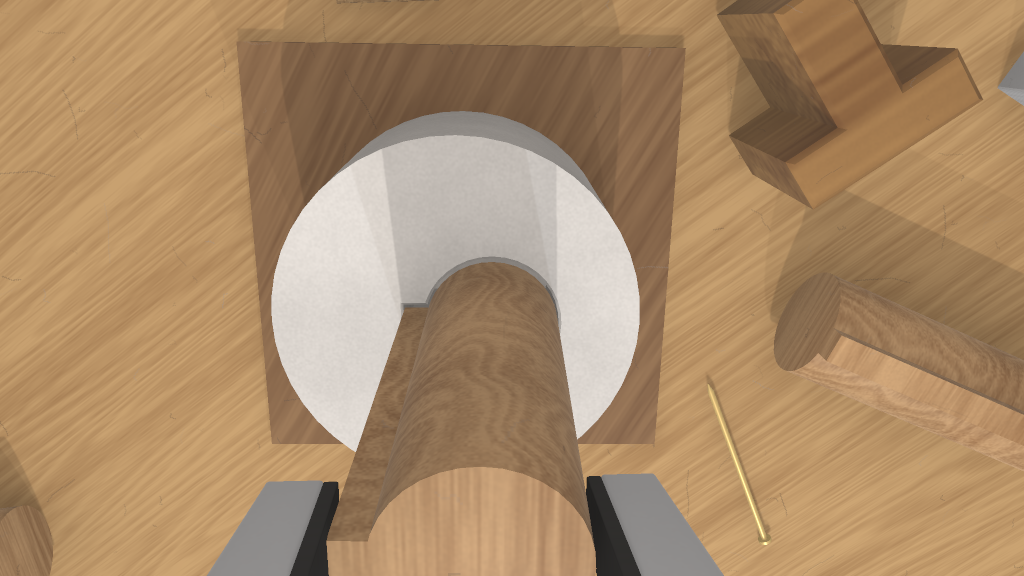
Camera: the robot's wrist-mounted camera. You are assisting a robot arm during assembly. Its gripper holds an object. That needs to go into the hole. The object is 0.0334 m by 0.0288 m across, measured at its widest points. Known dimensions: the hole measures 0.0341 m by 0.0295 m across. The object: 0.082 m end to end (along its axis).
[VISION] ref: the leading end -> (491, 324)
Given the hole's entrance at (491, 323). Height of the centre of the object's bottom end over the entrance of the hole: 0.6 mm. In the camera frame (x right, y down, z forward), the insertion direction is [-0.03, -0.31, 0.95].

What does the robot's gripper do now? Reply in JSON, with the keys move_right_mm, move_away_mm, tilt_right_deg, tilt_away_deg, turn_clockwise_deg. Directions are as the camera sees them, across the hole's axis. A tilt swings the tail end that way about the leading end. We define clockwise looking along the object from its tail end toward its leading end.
{"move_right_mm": 0.0, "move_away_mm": 0.0, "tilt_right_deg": 1, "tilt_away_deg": -1, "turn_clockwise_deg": 0}
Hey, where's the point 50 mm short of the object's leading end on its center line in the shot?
(486, 439)
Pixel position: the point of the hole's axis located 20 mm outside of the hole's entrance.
(492, 359)
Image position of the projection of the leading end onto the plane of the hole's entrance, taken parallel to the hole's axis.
(491, 323)
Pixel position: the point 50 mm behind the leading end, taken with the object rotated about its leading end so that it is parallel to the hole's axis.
(492, 434)
